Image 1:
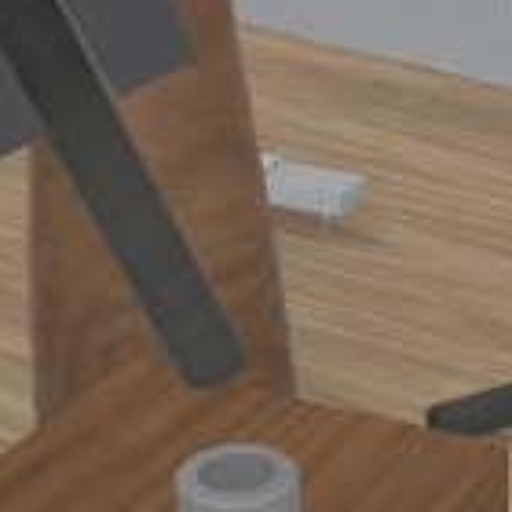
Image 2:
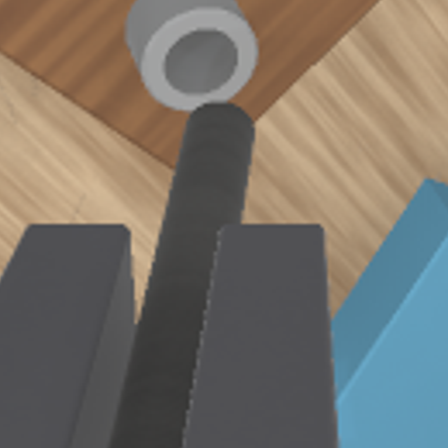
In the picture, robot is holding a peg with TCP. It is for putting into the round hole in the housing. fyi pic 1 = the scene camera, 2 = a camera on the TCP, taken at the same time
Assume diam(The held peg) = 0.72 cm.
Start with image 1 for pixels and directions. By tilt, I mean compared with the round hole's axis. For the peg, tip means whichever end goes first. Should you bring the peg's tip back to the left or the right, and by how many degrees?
The left, 21°
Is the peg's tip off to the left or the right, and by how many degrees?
The right, 21°
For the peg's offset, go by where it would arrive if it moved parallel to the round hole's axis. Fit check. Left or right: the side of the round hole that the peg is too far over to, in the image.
Left
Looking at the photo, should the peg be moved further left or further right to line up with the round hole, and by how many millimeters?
Further right, 1.2 mm
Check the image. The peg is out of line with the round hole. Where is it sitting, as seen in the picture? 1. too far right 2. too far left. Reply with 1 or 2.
2
